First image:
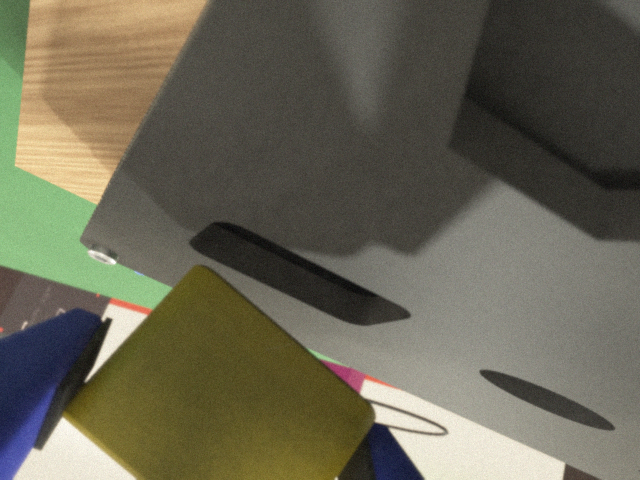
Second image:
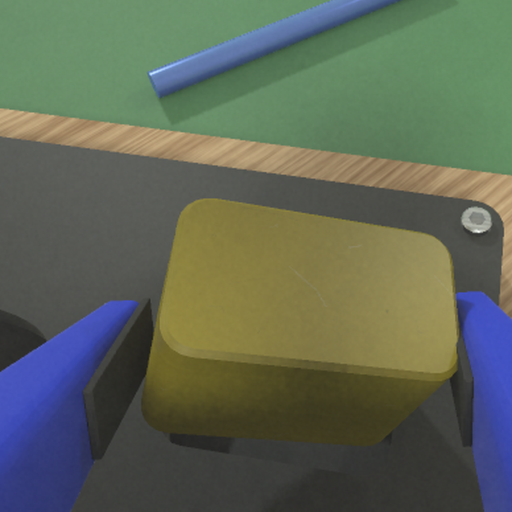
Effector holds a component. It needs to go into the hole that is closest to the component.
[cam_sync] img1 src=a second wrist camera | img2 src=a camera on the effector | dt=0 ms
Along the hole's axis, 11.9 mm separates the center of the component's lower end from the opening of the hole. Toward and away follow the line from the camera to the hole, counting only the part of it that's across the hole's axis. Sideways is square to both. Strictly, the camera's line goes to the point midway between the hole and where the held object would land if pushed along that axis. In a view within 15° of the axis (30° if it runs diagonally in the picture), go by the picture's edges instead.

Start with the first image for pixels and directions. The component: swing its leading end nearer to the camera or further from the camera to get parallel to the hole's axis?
Nearer
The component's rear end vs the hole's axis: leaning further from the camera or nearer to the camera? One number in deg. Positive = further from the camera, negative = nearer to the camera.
-4
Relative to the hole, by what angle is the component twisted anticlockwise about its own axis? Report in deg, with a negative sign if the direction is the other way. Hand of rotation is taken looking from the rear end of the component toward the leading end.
11
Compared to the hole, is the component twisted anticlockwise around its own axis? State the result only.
Yes
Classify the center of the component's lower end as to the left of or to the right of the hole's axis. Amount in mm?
0 mm
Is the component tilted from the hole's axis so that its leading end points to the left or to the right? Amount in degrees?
Right, 19 degrees
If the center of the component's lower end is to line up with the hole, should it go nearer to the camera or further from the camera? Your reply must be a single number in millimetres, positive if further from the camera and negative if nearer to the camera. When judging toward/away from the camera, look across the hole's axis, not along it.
1
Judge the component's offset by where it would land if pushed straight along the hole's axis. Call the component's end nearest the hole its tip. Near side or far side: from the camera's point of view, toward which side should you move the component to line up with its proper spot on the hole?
Far side
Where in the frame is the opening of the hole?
(298, 279)
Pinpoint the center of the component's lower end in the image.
(277, 345)
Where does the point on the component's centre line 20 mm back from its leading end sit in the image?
(195, 449)
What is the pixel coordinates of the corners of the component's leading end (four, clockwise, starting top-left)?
(202, 259), (381, 411), (340, 417), (189, 289)
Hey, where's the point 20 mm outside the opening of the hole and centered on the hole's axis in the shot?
(257, 393)
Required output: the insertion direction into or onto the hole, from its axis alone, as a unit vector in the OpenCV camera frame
[0.31, -0.88, 0.37]
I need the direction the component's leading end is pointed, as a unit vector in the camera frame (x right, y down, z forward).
[0.58, -0.70, 0.41]
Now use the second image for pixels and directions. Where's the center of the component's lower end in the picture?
(274, 370)
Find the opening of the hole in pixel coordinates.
(284, 391)
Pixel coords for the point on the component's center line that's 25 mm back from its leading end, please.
(317, 295)
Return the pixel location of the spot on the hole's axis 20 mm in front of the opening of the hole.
(269, 339)
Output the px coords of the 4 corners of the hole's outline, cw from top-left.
(197, 315), (405, 346), (385, 480), (152, 441)
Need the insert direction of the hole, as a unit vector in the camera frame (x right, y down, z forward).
[-0.02, 0.63, 0.78]
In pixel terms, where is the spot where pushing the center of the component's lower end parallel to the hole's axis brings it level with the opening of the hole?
(282, 398)
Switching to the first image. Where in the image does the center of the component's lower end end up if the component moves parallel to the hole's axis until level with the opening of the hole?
(301, 278)
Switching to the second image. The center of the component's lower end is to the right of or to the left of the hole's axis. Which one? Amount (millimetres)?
Left, 1 mm
